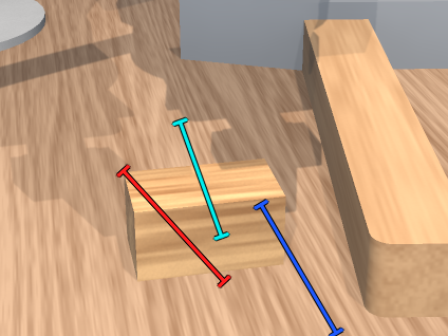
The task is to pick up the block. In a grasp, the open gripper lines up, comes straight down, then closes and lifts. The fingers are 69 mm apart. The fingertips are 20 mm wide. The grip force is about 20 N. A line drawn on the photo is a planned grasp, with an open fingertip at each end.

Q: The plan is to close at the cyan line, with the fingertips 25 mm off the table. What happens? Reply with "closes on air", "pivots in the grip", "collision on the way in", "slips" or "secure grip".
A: closes on air
